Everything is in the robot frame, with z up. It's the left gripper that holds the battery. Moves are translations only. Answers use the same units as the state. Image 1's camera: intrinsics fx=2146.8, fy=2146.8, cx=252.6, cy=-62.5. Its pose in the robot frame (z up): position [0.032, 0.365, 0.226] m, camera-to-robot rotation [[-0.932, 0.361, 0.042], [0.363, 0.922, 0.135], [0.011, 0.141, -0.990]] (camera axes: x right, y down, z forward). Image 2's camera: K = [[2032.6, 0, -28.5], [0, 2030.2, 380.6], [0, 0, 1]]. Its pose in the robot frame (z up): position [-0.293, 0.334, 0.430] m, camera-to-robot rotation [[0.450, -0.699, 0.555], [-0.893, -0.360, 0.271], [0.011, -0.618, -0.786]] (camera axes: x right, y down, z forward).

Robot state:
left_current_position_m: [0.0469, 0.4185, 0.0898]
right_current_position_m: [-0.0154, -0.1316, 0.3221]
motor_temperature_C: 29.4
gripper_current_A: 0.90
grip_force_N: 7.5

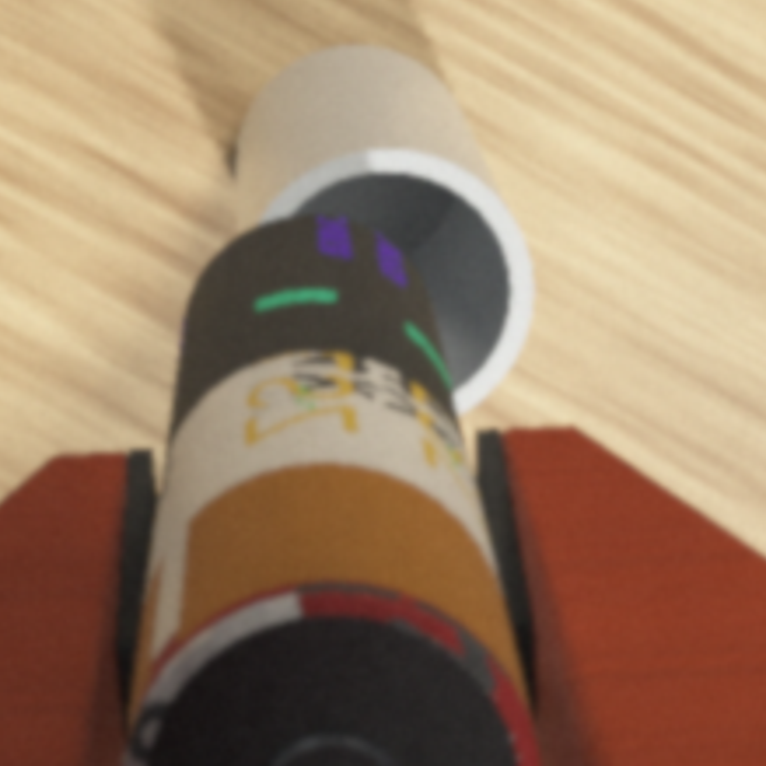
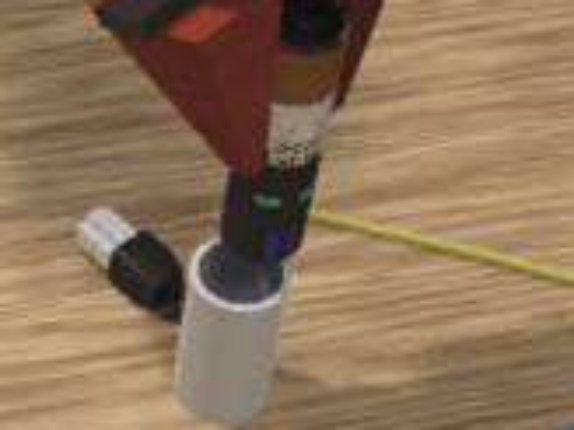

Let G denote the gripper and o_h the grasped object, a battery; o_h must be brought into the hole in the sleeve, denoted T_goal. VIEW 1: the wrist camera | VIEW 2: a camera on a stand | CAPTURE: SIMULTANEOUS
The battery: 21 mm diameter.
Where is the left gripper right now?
[0.0469, 0.4185, 0.0898]
